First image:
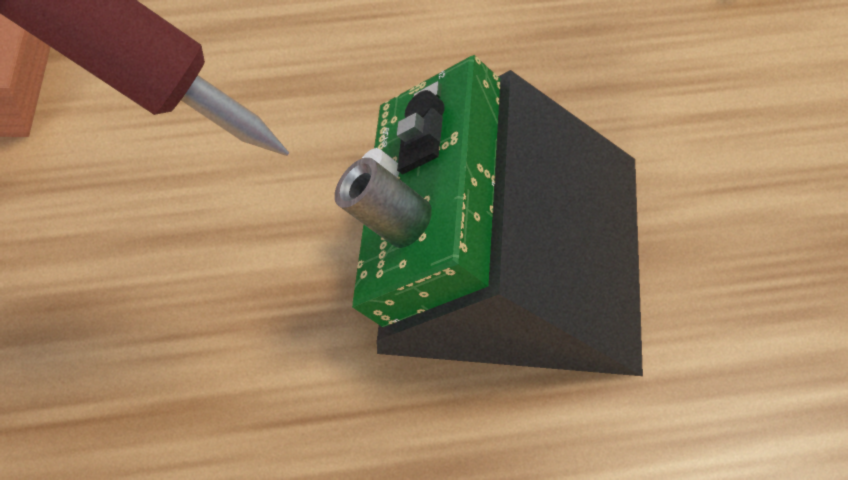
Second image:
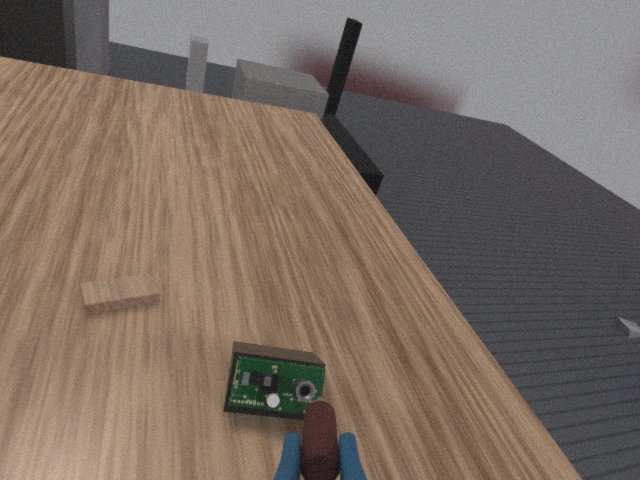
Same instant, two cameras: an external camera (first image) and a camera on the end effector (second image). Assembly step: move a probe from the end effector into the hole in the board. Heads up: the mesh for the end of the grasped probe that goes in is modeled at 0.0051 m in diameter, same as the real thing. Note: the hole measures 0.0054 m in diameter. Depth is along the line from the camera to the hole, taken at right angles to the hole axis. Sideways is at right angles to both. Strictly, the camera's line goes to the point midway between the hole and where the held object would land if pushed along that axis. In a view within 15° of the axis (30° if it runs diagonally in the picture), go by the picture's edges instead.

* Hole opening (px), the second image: (305, 391)
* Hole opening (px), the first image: (355, 182)

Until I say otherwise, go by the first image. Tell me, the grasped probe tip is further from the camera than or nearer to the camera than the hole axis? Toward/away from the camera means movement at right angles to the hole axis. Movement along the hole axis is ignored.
Nearer

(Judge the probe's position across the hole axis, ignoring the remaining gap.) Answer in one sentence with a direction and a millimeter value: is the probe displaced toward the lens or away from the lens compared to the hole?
It is displaced 2.6 mm toward the lens.
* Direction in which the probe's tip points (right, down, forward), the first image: [0.79, 0.53, 0.29]
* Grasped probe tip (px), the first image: (288, 154)

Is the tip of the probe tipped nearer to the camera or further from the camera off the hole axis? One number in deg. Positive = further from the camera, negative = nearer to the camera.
-18

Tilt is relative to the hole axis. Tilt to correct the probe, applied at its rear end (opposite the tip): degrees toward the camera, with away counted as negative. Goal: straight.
18°
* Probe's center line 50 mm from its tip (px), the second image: (320, 448)
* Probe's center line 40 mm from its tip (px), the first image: (79, 13)
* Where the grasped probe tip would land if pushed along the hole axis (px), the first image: (351, 200)
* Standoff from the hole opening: 15.6 mm
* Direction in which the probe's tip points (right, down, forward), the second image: [0.00, 0.00, 1.00]
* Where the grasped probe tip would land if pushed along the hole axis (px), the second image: (312, 392)
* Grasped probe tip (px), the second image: (319, 397)
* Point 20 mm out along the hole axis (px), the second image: (314, 397)
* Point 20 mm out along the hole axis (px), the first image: (273, 121)

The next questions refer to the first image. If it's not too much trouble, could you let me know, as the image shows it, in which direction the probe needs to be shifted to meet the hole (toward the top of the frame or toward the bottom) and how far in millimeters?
Toward the top of the frame, 3.0 mm

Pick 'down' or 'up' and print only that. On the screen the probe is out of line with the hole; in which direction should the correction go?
up

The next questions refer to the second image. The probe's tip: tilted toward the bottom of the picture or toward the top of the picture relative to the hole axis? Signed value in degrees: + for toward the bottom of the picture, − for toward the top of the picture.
-13

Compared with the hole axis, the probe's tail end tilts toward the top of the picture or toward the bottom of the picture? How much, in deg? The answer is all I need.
Down, 13°
